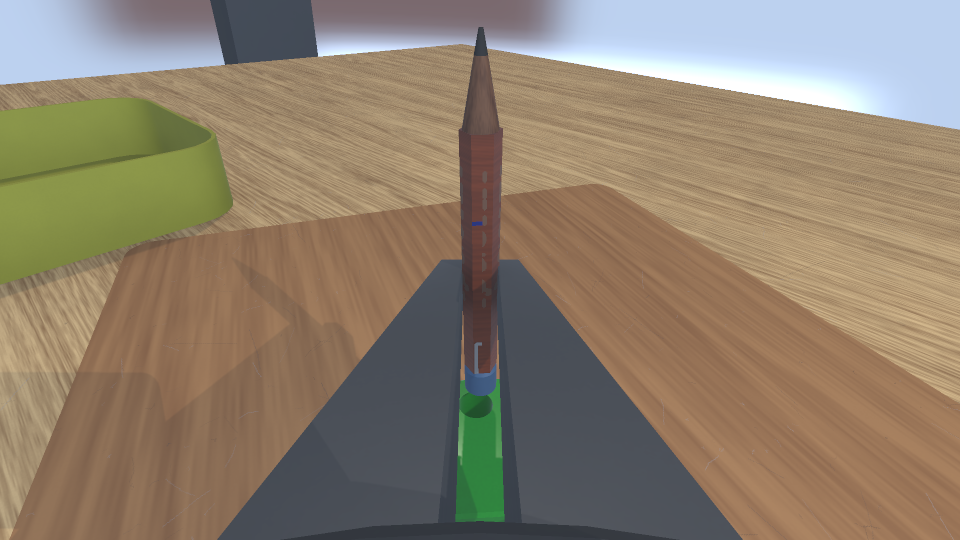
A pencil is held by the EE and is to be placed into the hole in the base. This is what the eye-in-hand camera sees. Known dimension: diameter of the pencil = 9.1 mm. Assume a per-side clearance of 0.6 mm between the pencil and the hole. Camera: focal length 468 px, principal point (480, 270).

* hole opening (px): (475, 404)
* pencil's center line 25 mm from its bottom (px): (480, 320)
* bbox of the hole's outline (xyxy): [458, 391, 492, 418]
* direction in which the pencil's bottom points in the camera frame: [0.00, 0.83, 0.55]
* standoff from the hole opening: 7.3 mm
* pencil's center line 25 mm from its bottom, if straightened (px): (484, 319)
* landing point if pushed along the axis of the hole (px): (479, 403)
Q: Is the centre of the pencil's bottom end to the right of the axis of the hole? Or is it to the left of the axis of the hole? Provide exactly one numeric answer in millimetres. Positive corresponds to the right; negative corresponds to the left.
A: 1.1
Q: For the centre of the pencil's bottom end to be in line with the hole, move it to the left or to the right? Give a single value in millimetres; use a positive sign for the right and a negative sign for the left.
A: -1.1
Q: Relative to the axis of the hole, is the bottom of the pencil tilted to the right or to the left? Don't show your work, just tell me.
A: right
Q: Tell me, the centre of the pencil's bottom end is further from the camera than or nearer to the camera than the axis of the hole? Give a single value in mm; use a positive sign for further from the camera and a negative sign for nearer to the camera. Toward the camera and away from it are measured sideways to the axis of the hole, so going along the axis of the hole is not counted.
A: 0.5
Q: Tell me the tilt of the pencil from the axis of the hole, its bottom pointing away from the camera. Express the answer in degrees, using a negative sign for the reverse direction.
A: 1
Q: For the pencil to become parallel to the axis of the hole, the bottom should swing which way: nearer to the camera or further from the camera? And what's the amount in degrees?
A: 1° nearer
